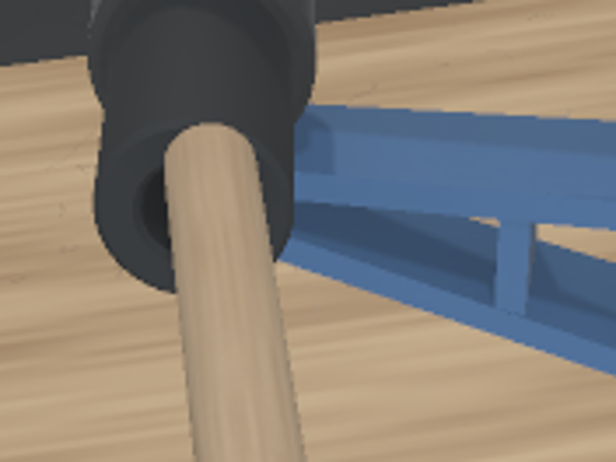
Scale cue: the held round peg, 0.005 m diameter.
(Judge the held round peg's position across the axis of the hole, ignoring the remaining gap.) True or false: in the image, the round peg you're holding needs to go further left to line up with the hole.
True
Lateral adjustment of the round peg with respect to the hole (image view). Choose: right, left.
Left
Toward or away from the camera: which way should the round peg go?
Away from the camera
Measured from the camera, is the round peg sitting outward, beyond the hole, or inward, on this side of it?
Inward
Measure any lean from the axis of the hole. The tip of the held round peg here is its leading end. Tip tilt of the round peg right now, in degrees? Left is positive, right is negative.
+5°
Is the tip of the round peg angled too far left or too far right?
Too far left
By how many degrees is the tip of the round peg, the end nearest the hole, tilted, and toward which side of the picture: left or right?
5° to the left
